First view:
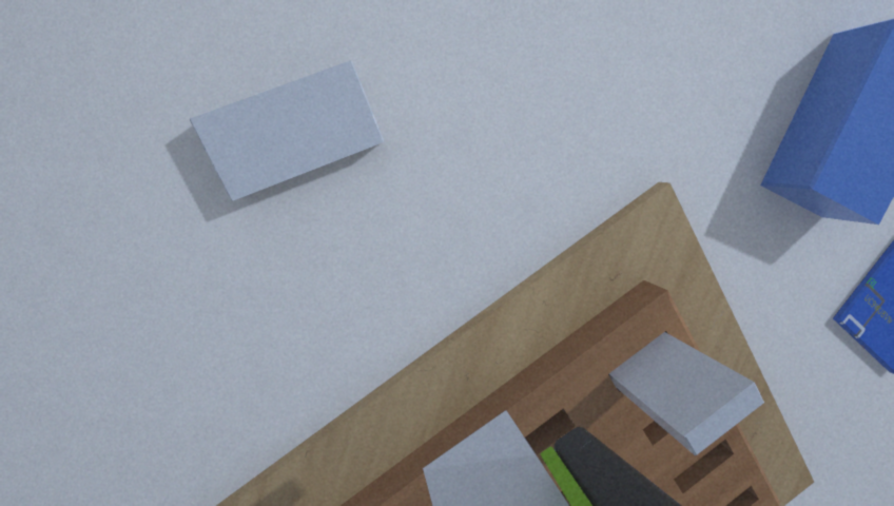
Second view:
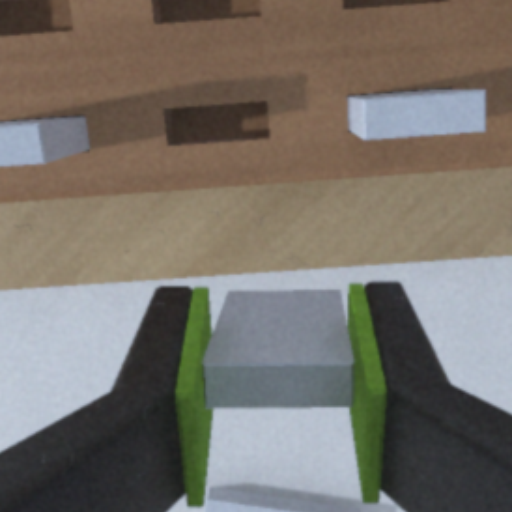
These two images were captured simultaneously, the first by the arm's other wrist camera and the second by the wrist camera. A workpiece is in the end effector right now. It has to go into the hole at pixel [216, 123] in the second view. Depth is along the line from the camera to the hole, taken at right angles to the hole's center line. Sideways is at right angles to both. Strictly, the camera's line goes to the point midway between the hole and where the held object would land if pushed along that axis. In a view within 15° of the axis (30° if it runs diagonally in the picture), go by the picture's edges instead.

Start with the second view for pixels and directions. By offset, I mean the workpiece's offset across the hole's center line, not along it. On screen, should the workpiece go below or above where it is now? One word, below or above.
above
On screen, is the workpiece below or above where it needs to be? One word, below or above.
below
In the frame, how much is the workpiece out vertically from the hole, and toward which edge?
26 mm, toward the bottom edge
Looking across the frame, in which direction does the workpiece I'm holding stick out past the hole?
To the right.
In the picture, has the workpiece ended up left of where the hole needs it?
No
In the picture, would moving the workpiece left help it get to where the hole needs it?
Yes
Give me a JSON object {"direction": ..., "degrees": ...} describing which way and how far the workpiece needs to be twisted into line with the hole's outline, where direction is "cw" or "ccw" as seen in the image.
{"direction": "ccw", "degrees": 3}
